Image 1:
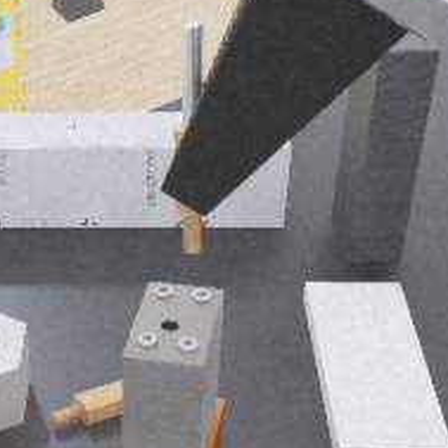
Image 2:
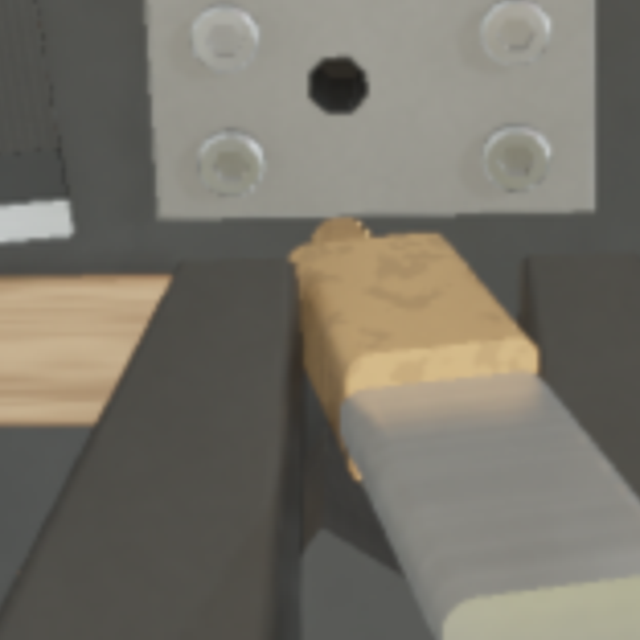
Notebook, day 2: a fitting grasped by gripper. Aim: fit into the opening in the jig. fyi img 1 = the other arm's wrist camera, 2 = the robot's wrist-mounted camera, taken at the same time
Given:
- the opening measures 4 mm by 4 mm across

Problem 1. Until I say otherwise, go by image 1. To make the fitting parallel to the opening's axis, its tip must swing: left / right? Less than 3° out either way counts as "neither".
neither

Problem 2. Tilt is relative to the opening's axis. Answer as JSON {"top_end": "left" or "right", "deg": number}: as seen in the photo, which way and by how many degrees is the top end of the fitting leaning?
{"top_end": "left", "deg": 2.3}

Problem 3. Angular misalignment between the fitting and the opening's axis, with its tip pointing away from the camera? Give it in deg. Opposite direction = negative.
-12.7

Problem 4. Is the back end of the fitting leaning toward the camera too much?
No

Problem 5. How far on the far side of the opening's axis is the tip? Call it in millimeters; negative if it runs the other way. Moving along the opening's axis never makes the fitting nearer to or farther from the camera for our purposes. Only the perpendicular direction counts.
-0.1

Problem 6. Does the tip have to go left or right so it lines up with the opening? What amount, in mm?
Left, 4.2 mm
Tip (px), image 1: [192, 251]
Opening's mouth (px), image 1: [170, 325]
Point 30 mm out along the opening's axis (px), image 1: [174, 204]
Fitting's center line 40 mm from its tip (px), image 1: [193, 52]
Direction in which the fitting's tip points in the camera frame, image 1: [0.04, 0.88, 0.48]
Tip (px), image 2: [340, 245]
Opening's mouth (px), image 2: [337, 85]
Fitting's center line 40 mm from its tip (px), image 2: [536, 556]
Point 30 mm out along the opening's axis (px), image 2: [320, 245]
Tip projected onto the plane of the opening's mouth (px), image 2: [348, 143]
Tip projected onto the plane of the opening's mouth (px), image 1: [189, 326]
